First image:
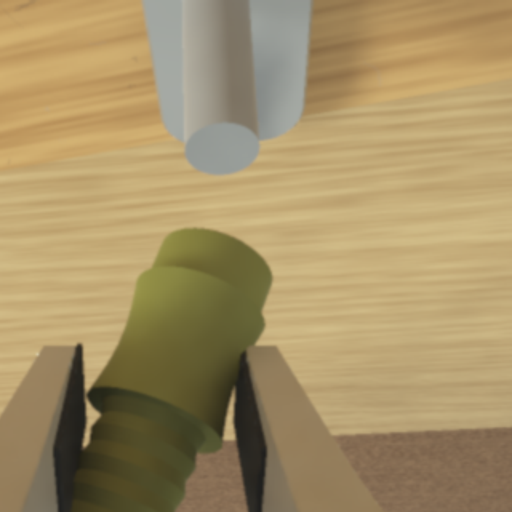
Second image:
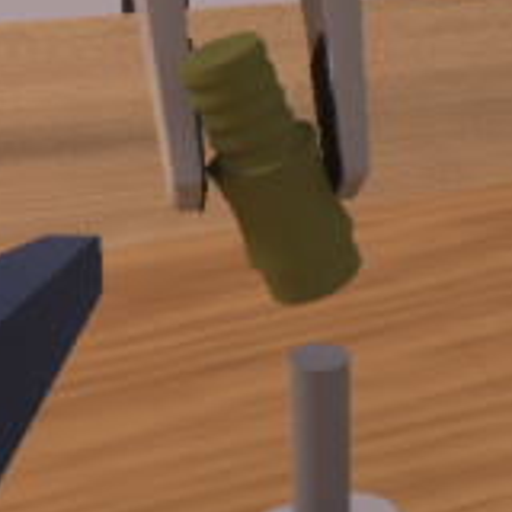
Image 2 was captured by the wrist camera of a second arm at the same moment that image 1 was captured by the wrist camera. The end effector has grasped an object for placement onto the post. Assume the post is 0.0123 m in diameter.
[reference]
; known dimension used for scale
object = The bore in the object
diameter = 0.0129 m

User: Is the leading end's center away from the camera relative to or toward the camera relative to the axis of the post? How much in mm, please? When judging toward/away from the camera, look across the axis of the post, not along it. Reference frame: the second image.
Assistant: Toward, 4.6 mm

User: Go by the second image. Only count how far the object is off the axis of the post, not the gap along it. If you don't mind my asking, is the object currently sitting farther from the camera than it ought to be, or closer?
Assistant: closer

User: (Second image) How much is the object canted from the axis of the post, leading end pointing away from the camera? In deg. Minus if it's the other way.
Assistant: 6

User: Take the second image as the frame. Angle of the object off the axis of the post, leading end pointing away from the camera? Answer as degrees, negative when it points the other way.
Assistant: 6

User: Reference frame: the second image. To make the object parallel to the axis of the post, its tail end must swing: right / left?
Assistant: Right

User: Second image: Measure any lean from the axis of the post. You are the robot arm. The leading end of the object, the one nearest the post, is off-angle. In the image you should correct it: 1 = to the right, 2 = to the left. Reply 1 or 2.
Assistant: 2
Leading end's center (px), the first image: [216, 263]
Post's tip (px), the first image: [222, 150]
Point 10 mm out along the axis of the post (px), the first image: [224, 199]
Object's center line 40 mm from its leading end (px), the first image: [124, 495]
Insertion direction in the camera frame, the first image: [0.00, -0.92, 0.40]
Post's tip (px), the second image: [319, 356]
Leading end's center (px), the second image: [316, 277]
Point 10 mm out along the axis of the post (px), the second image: [318, 310]
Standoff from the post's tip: 19.1 mm
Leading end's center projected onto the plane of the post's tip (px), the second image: [317, 366]
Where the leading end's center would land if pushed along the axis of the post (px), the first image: [213, 168]
